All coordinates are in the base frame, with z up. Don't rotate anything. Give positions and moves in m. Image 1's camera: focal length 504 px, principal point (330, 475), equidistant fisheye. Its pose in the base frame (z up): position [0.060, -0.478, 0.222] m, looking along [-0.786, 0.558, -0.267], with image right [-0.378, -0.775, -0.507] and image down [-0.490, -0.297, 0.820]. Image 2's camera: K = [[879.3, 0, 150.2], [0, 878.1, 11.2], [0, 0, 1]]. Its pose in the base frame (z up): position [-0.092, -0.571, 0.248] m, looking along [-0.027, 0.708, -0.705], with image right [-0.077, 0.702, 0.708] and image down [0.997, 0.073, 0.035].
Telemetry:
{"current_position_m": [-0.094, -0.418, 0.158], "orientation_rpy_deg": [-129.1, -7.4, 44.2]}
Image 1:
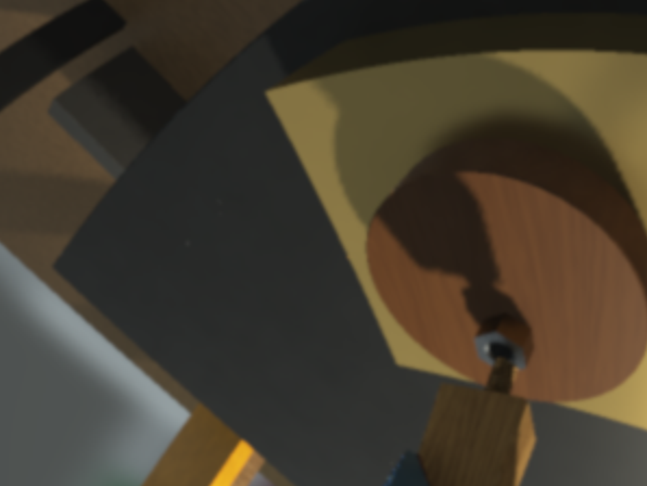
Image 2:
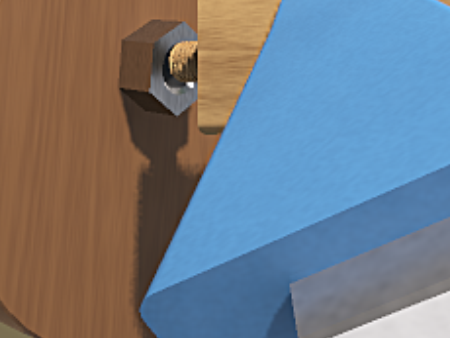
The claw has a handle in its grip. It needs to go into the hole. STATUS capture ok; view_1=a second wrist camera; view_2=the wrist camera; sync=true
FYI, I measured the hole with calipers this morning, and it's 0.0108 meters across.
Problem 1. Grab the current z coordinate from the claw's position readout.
0.158 m
